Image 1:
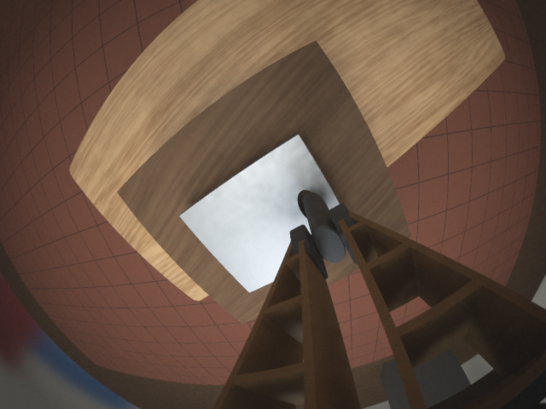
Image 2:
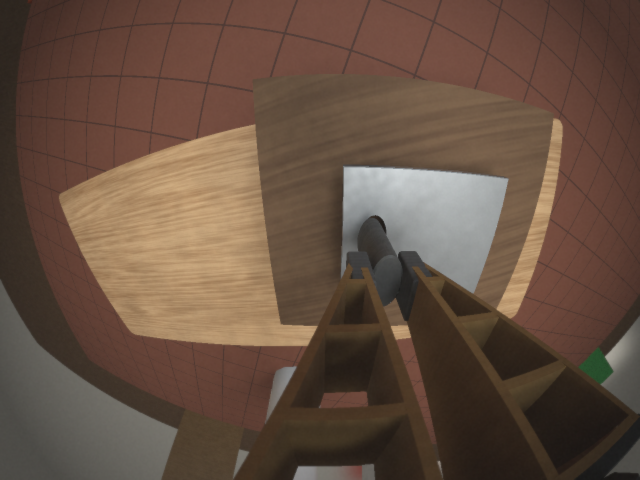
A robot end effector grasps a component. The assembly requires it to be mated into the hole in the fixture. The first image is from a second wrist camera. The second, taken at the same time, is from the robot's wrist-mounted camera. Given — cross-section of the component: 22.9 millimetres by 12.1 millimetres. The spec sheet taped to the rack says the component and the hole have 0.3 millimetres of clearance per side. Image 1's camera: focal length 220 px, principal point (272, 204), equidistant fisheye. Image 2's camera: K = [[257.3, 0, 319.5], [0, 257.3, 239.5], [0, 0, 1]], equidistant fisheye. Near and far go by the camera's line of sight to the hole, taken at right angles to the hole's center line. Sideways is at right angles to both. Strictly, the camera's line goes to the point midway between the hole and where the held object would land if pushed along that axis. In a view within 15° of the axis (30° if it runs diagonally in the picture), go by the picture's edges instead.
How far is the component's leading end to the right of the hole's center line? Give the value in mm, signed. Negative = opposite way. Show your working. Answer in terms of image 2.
Tip at (369, 239), hole at (373, 237)
Gap along the axis ≈ 3.3 mm
Pushed straight in, it lands at (369, 236)
Its miss has a component of 4.1 px to the left
Scale that way ≈ 2.06 px/mm
Offset = 4.1 / 2.06 = 2.0 mm
So: -2.0
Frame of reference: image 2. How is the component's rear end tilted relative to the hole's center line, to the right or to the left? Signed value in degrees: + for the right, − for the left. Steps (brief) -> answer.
Tip at (369, 239)
30 mm back along its center line: (383, 275)
If it were straight, that would be at (378, 279)
The difference has a component of 5.4 px to the right
At about 2.68 px/mm, that's 5.4 / 2.68 = 2.0 mm
Its rear end leans asin(2.0 / 30) = 4° that way, so its tip points to the left
So: 4
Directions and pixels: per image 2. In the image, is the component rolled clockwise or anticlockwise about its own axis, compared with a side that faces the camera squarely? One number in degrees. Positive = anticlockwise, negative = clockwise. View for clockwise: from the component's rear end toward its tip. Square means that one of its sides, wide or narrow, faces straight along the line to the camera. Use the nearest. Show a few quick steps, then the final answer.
Across its tip, its midline runs from (358, 239) to (380, 239)
Square to the camera, that would run from (359, 243) to (380, 235)
So it's rolled about 24° clockwise
So: -24
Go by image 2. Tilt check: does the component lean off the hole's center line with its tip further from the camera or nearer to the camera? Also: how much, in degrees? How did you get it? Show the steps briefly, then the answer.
If it were straight, the component would be seen about 30° from end-on
It's seen about 28° from end-on
Its rear end leans 30 - 28 = 2° nearer to the camera, so its tip points further from the camera
So: 2° further
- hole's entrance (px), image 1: (311, 207)
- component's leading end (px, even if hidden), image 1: (316, 208)
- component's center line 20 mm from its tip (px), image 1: (323, 227)
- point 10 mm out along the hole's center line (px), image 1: (314, 214)
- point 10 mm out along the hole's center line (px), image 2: (376, 248)
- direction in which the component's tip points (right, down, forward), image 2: [0.00, -0.44, 0.90]
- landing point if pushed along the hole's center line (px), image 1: (315, 206)
